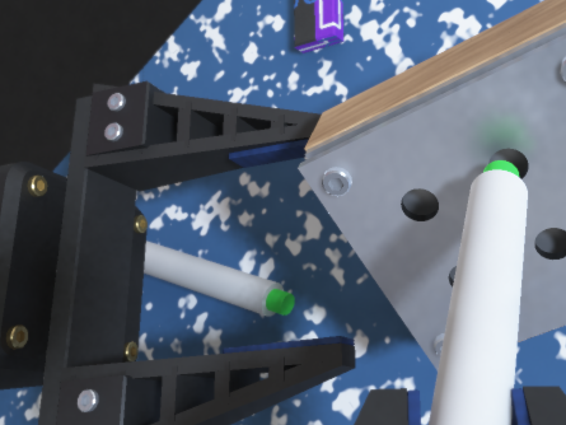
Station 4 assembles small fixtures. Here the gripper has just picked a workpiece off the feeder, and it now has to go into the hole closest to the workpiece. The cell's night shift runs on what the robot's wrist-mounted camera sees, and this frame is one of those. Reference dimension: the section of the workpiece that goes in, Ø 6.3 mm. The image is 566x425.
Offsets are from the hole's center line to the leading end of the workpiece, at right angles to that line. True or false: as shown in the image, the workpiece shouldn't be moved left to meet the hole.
True
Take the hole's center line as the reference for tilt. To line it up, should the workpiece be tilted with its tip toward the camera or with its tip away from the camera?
Tilt it 6.6° with its tip away from the camera.
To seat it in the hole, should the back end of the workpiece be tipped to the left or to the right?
right
